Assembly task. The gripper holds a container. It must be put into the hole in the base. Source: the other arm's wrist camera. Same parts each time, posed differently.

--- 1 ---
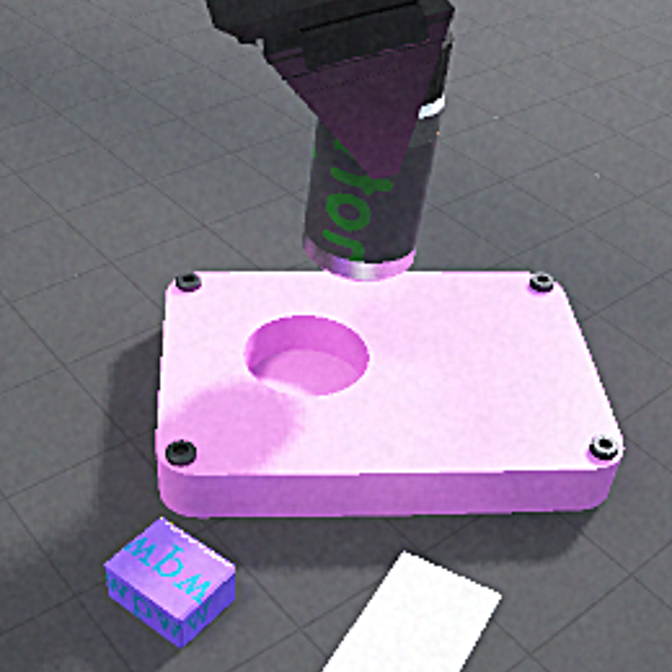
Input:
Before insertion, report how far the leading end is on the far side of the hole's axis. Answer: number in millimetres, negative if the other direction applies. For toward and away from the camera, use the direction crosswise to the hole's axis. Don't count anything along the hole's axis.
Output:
+7
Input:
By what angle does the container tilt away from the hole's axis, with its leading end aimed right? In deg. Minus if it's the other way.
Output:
-4
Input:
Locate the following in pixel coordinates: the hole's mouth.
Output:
(306, 354)
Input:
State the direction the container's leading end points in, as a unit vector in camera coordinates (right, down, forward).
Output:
[-0.06, 0.75, 0.66]

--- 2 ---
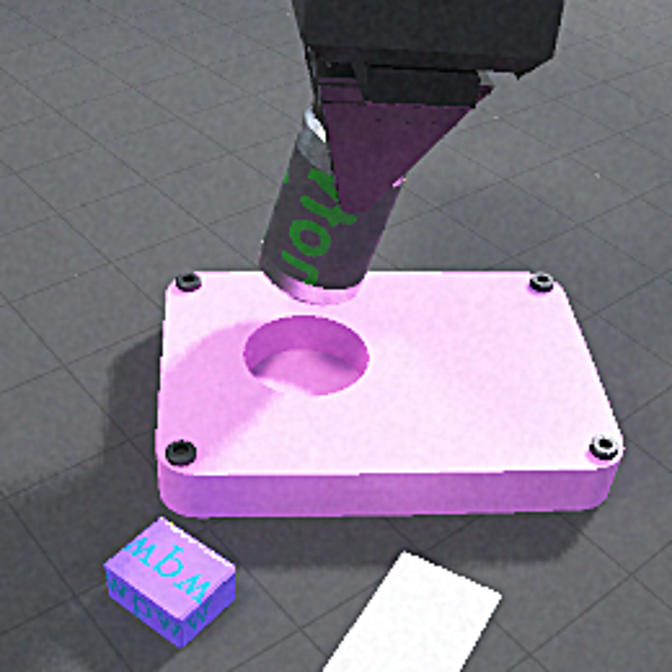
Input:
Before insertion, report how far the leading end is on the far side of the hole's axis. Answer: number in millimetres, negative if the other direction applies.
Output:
+14
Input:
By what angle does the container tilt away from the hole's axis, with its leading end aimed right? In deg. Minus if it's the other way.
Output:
-15
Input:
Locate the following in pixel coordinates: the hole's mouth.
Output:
(306, 354)
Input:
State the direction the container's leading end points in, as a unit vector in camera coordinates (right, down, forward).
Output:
[-0.24, 0.72, 0.64]
